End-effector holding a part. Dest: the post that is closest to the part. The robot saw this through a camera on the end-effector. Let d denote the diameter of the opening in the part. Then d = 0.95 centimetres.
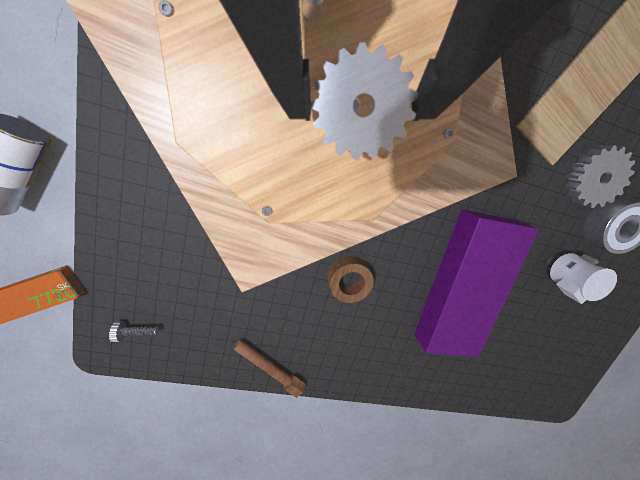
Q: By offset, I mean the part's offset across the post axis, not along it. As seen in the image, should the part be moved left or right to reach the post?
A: Left
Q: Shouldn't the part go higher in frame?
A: Yes
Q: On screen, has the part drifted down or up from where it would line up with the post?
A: Down
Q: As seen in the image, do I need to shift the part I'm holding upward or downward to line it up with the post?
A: upward
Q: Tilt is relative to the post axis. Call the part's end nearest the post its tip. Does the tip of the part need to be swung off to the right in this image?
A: No.
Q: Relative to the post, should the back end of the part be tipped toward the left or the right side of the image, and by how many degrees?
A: Toward the right side, 7 degrees
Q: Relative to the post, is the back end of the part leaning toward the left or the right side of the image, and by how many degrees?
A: Toward the left side, 7 degrees
